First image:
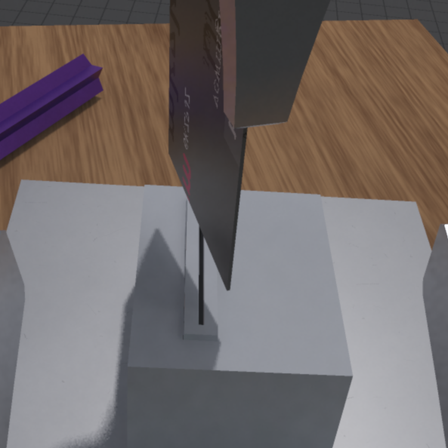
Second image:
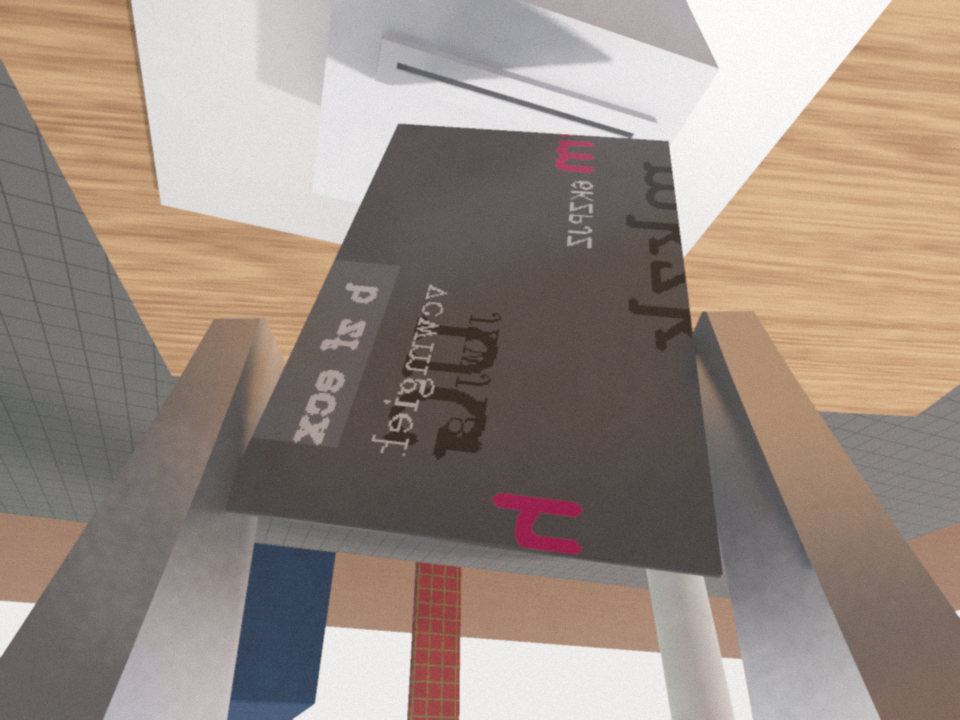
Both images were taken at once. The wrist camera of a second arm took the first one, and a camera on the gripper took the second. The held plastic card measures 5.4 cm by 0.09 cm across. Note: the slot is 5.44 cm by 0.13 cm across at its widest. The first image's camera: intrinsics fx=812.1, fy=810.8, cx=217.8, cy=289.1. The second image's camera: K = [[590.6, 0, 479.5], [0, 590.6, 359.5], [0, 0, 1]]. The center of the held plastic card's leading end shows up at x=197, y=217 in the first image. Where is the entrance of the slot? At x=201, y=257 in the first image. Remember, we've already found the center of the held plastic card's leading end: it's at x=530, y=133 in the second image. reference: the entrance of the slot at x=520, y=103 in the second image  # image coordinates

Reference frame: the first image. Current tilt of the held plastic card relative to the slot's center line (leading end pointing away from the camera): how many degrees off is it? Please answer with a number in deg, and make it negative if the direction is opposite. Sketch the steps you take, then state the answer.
Leading end at x=197, y=217
50 mm back along its center line: x=204, y=68
If it were straight, that would be at x=209, y=49
The difference has a component of 16.3 px nearer to the camera
At about 1.99 px/mm, that's 16.3 / 1.99 = 8.2 mm
Its tail end leans asin(8.2 / 50) = 9° that way, so its leading end points further from the camera
=> +9
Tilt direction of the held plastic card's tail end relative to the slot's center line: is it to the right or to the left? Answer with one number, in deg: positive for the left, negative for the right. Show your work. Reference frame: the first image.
Leading end at x=197, y=217
50 mm back along its center line: x=204, y=68
If it were straight, that would be at x=209, y=49
The difference has a component of 3.4 px to the left
At about 4.29 px/mm, that's 3.4 / 4.29 = 0.8 mm
Its tail end leans asin(0.8 / 50) = 1° that way, so its leading end points to the right
=> +1
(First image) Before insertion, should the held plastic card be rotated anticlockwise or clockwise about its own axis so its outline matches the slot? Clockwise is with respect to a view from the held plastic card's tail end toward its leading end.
clockwise
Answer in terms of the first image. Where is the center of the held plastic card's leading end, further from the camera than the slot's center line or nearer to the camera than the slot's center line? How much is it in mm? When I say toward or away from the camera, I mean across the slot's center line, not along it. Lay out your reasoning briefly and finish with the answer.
The first image: leading end at x=197, y=217, slot at x=201, y=257
The second image: leading end at x=530, y=133, slot at x=520, y=103
Let g be the gap along the axis, d the offset away from the first image's camera, and s the offset to the right in the first image
s ≈ -2.1 mm
In the first image it looks 11.1 mm out along the axis: 0.76 g + 0.64 d = 11.1
In the second image it looks 1.3 mm across the axis (right is positive): 0.88 d - 0.47 s = 1.3
Solving: g = 14.3 mm, d = 0.4 mm
=> further, 0.4 mm
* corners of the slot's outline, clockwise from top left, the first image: x=199, y=203, x=203, y=204, x=203, y=321, x=198, y=321
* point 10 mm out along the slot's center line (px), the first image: x=203, y=230
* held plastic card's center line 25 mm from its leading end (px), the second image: x=517, y=206
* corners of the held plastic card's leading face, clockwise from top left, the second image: x=405, y=123, x=661, y=139, x=660, y=143, x=405, y=127
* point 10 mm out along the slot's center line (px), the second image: x=523, y=129
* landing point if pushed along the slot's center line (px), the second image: x=526, y=95
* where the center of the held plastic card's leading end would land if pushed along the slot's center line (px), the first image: x=194, y=256
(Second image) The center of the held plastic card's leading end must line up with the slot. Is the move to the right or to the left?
left
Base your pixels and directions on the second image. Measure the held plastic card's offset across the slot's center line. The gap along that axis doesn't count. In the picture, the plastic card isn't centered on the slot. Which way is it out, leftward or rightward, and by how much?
Rightward, 1.4 mm
